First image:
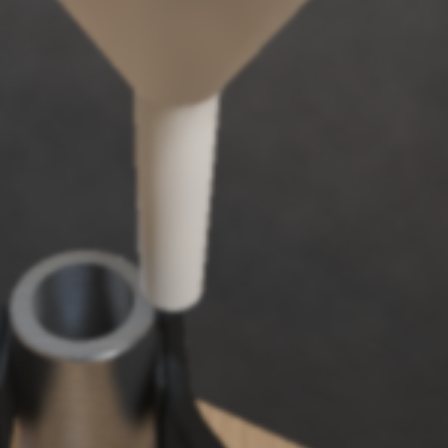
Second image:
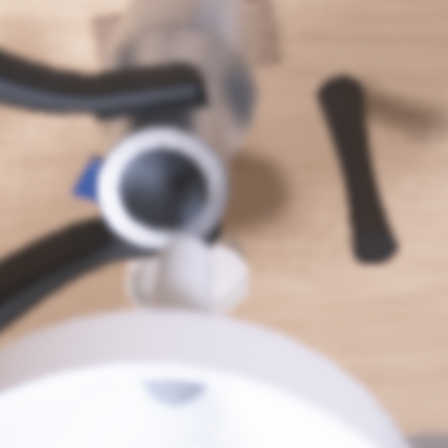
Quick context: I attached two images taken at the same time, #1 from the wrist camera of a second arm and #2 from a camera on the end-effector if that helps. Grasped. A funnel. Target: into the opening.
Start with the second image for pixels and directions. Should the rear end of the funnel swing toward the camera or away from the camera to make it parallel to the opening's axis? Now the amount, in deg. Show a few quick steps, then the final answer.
Tip at (184, 261)
30 mm back along its center line: (175, 365)
If it were straight, that would be at (175, 365)
The difference has a component of 0.0 px toward the camera
At about 6.78 px/mm, that's 0.0 / 6.78 = 0.0 mm
Its rear end leans asin(0.0 / 30) = 0° that way
Answer: 0 deg

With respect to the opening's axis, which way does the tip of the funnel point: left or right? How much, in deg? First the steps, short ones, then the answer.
Tip at (184, 261)
30 mm back along its center line: (175, 365)
If it were straight, that would be at (175, 365)
The difference has a component of 0.0 px left
At about 7.62 px/mm, that's 0.0 / 7.62 = 0.0 mm
Its rear end leans asin(0.0 / 30) = 0° that way
Answer: 0 deg

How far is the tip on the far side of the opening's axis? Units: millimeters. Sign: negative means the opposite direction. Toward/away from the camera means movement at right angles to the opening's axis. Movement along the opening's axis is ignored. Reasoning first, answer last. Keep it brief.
The second image: tip at (184, 261), opening at (162, 190)
The first image: tip at (171, 287), opening at (82, 299)
Let g be the gap along the axis, d the offset away from the second image's camera, and s the offset to the right in the second image
s ≈ 4.7 mm
In the second image it looks 10.5 mm out along the axis: 0.39 g + 0.92 d - 0.03 s = 10.5
In the first image it looks 1.0 mm out along the axis: 0.71 g - 0.2 d + 0.67 s = 1.0
Solving: g = 0.2 mm, d = 11.5 mm
Answer: 11.5
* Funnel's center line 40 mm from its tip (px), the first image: (177, 32)
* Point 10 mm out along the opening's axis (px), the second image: (158, 217)
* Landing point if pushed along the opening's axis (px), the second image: (184, 261)
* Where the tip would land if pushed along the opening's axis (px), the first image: (171, 287)

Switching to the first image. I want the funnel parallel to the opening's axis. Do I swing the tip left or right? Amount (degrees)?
0 deg

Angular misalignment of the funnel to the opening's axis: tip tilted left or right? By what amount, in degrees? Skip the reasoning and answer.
0 deg
